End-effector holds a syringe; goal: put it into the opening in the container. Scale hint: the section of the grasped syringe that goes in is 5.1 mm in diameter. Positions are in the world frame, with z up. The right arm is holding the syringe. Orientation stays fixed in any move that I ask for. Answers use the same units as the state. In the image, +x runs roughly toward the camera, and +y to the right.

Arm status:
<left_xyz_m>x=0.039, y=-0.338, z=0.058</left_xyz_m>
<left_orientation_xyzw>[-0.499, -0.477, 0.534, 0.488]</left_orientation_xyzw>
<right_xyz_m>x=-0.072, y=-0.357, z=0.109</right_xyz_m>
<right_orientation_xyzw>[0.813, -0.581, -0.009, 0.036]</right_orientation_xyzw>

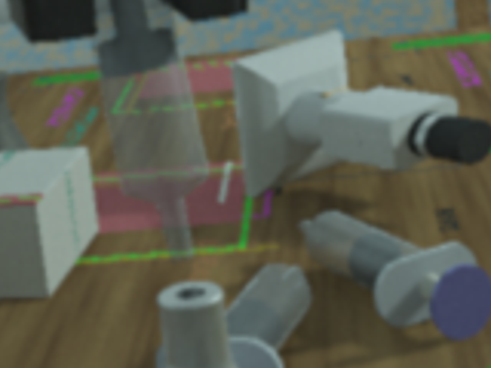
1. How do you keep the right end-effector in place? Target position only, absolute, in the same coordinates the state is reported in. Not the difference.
x=-0.072, y=-0.357, z=0.109
